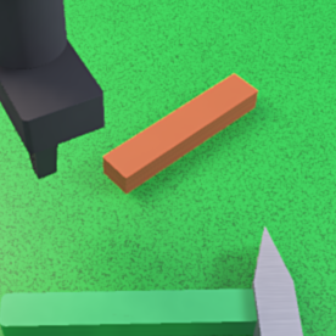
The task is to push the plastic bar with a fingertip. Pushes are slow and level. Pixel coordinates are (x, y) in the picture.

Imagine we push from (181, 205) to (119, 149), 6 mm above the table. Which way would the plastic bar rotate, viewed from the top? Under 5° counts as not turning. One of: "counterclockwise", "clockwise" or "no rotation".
clockwise
